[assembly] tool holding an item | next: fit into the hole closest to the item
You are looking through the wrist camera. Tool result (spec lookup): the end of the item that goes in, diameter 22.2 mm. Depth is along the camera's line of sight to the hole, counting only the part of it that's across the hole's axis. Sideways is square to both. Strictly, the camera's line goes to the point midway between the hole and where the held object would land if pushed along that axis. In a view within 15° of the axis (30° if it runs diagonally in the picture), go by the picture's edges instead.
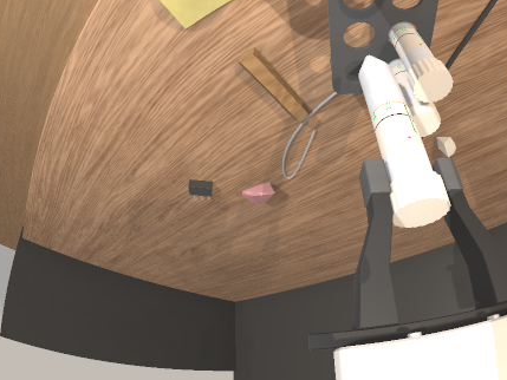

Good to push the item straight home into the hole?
Yes. It's lined up and straight, so slide it straight in.
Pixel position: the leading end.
(368, 58)
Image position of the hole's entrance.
(359, 36)
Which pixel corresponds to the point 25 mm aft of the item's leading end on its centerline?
(377, 79)
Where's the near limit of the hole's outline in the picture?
(354, 23)
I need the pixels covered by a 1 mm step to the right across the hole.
1.3
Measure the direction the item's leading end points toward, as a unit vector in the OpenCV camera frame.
[-0.07, -0.85, 0.52]
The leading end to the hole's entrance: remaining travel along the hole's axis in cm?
3.26 cm
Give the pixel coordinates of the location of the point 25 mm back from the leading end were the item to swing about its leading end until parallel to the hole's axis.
(377, 79)
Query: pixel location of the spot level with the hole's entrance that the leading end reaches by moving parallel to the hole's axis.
(359, 36)
